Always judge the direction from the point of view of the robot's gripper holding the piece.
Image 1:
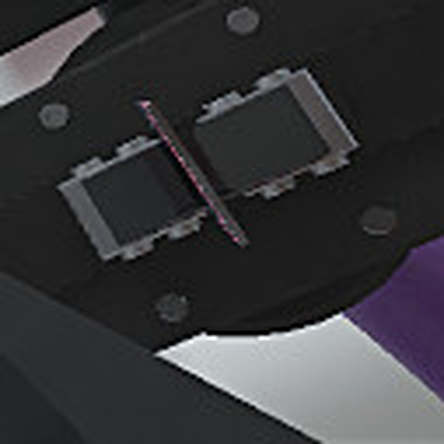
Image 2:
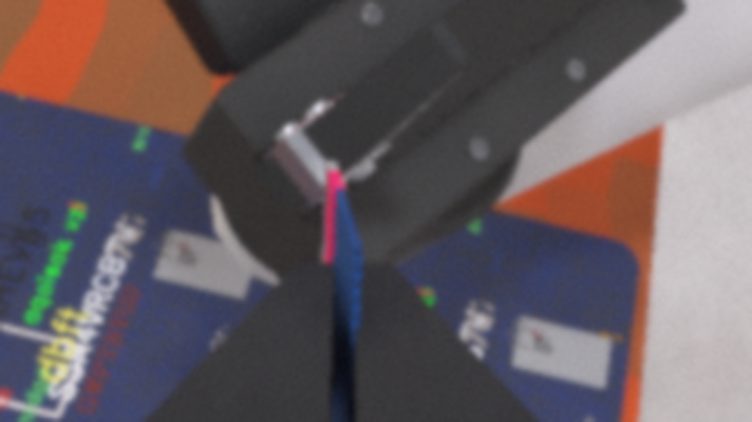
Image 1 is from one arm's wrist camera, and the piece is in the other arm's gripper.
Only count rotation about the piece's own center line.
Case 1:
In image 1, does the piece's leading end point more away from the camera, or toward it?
toward
